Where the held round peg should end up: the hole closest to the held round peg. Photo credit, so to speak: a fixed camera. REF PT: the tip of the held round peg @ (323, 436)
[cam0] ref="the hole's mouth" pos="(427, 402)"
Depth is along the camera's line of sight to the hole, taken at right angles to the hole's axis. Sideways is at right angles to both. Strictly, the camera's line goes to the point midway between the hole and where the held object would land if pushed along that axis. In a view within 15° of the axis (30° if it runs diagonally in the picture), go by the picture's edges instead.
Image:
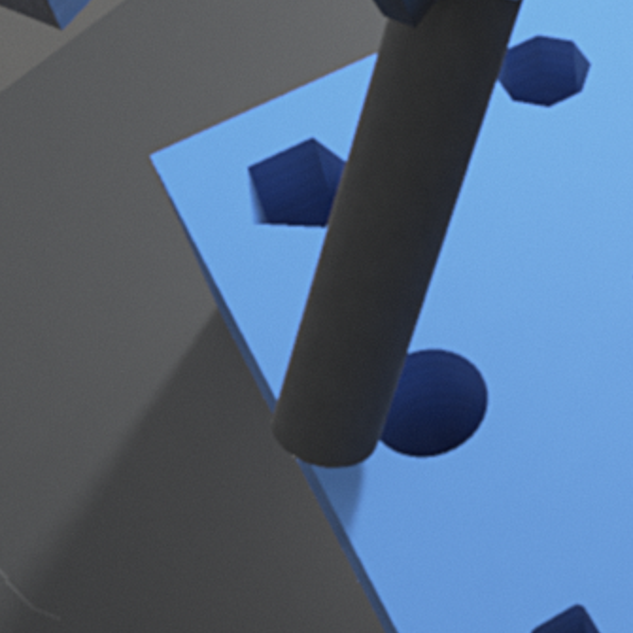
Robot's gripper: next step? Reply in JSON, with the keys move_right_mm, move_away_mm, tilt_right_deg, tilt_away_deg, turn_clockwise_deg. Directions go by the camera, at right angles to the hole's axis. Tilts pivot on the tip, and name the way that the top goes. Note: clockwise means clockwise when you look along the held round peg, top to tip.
{"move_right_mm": 14.6, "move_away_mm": 2.4, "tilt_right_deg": -28, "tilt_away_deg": -17, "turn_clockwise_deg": 0}

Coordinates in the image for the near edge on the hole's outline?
(445, 453)

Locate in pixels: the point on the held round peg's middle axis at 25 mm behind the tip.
(370, 284)

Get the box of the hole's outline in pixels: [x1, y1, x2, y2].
[366, 348, 488, 457]

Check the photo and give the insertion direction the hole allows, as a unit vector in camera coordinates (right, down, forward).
[0.03, 0.61, 0.79]

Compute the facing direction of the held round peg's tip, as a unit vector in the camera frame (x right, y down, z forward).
[-0.32, 0.85, 0.42]

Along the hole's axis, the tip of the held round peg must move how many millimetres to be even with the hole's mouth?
4.9 mm

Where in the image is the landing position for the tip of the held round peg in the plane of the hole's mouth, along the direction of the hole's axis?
(330, 453)
